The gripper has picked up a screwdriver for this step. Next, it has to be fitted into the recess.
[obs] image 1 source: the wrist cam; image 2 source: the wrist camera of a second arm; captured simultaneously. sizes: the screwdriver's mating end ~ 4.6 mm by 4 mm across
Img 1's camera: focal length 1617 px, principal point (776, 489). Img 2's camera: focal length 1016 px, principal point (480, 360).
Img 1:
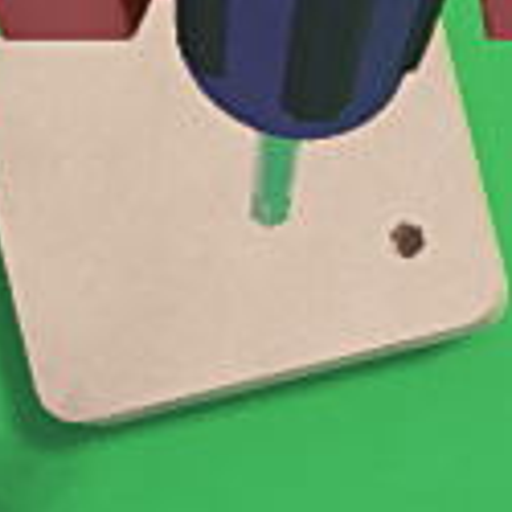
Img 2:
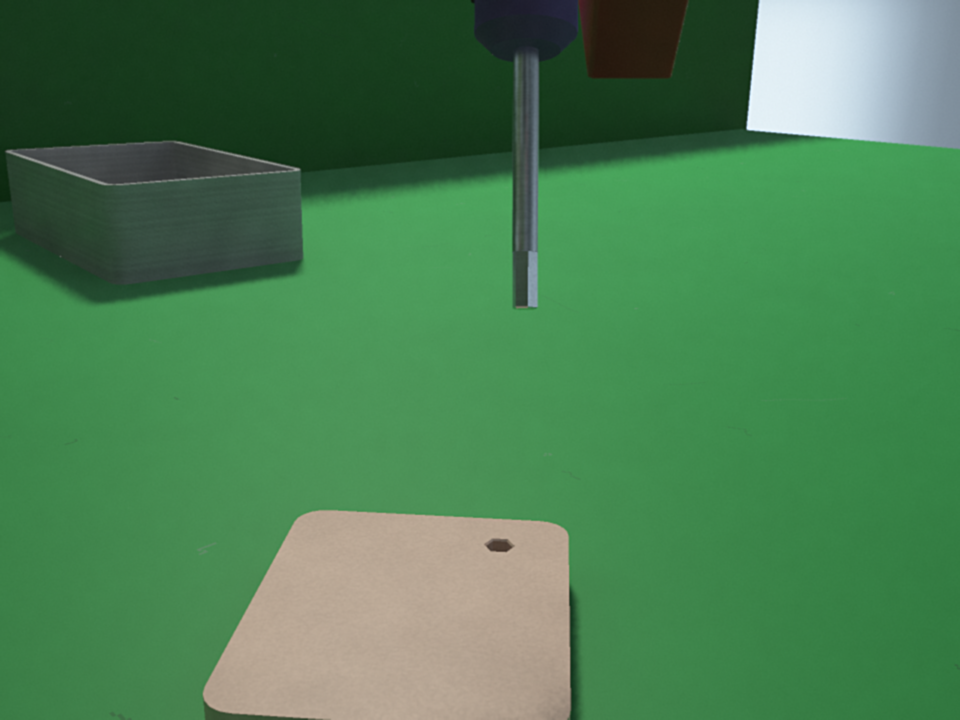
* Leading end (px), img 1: (268, 209)
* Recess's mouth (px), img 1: (405, 240)
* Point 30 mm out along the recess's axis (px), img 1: (349, 200)
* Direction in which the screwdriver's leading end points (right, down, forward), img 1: [-0.34, 0.13, 0.93]
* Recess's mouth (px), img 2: (499, 545)
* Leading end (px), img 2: (524, 309)
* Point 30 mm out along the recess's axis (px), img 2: (503, 401)
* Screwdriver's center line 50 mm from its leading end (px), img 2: (525, 30)
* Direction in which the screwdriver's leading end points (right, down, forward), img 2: [-0.01, 1.00, -0.05]
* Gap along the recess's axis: 49 mm
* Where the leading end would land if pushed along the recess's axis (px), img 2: (516, 558)
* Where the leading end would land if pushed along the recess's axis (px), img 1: (379, 273)

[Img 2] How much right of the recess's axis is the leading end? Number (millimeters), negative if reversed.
3

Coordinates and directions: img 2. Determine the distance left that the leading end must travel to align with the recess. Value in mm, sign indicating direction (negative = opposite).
3

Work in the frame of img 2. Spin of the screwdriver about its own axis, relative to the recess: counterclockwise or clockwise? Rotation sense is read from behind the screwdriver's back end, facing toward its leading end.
Clockwise

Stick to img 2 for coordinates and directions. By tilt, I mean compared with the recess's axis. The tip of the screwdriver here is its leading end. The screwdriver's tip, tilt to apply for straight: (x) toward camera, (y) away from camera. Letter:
y

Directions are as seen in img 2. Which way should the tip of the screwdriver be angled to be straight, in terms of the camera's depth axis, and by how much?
Away from the camera, 21°

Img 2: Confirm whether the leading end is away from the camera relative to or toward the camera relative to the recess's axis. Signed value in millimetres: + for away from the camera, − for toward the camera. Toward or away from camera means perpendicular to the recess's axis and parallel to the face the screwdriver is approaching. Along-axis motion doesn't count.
-5

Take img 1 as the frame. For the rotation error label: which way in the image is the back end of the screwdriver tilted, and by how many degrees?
Right, 20°

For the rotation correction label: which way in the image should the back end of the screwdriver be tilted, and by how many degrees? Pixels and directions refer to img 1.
Left, 20°

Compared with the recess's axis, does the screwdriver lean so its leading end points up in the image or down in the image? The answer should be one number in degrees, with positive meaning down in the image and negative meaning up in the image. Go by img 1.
7

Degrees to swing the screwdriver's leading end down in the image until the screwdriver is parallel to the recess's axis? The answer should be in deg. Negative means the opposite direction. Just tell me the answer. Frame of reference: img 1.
-7
